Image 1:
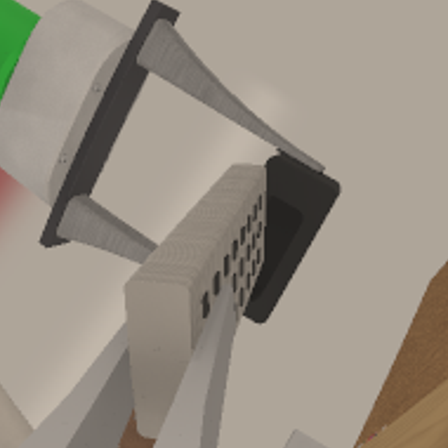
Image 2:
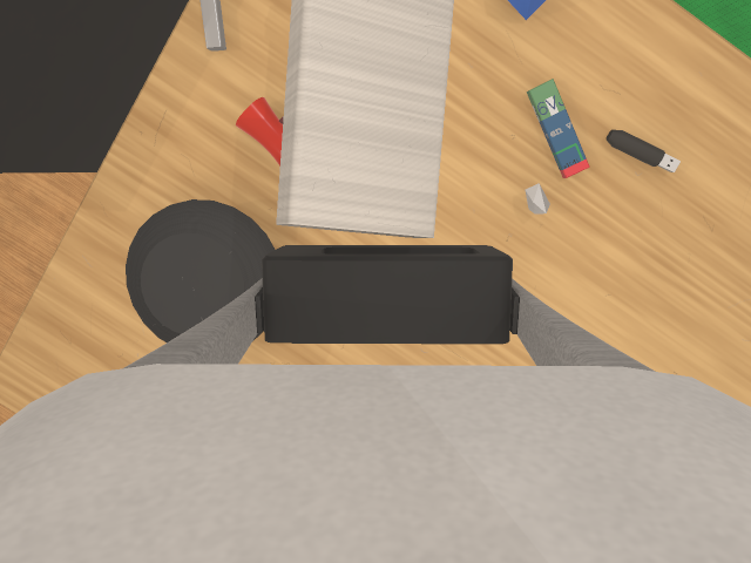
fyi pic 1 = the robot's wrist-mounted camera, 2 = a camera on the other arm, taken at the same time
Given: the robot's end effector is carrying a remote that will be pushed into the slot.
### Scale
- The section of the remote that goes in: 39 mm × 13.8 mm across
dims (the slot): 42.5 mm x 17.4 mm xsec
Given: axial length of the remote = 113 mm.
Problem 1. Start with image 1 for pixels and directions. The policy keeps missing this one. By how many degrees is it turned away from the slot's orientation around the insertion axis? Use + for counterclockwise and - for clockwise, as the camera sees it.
25°
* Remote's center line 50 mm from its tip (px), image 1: [220, 261]
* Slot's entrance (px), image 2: [398, 250]
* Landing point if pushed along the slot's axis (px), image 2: [356, 254]

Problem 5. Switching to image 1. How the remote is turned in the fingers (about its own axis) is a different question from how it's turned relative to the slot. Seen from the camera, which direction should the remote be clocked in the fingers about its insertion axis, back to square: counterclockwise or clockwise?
counterclockwise

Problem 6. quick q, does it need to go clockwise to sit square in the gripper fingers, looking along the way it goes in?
no
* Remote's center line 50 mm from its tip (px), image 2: [372, 30]

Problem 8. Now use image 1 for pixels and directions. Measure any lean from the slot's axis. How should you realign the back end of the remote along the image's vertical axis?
Tilt it up
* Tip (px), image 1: [247, 214]
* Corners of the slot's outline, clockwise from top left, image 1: [267, 192], [306, 214], [256, 305], [218, 283]
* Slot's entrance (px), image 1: [261, 249]

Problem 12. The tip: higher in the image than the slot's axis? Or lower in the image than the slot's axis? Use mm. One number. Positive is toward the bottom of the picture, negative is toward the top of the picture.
-14.9

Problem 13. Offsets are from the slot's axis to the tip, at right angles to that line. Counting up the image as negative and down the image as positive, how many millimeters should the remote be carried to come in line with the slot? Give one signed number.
+14.9 mm
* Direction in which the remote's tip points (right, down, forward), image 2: [-0.08, 1.00, 0.05]
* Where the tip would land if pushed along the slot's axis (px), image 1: [250, 212]
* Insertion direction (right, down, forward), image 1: [0.06, -0.10, 0.99]

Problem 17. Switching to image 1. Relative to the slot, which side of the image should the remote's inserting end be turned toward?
Right

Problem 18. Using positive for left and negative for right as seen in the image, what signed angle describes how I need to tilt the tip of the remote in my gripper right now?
-4°
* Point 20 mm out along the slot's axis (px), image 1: [250, 261]
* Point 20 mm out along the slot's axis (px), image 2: [399, 176]
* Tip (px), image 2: [356, 231]

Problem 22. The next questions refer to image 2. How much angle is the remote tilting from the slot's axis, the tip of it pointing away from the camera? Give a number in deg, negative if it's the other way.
-7

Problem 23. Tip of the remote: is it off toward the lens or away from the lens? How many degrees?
Toward the lens, 7°

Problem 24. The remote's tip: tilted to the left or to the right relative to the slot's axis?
Left

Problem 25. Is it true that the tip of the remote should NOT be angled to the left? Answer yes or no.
yes

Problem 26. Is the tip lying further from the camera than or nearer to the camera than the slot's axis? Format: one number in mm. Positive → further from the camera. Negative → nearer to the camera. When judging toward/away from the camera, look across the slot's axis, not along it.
-10.7

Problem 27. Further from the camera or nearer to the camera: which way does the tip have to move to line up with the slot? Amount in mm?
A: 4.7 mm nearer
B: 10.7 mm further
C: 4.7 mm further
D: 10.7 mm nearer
B
